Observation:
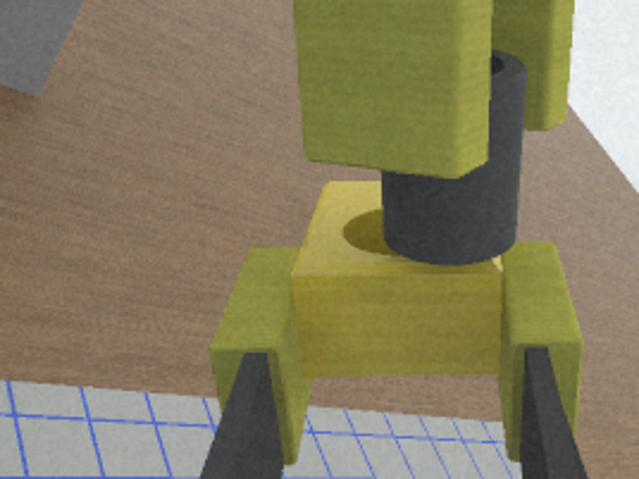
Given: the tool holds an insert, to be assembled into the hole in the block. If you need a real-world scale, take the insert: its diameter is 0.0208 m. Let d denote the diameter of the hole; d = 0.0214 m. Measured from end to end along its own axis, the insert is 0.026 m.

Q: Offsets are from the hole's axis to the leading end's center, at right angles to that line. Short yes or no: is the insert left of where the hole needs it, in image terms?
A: No
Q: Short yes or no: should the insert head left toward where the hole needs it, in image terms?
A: Yes
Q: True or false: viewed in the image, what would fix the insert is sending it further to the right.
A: False
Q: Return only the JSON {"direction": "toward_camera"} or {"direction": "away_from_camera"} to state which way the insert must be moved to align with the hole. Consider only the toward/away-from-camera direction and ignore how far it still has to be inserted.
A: {"direction": "away_from_camera"}
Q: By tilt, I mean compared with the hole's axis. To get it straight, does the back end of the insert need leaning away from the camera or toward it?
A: Away from the camera
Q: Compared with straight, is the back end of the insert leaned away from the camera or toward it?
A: Toward the camera
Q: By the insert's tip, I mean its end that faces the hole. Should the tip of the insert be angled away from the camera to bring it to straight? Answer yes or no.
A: no
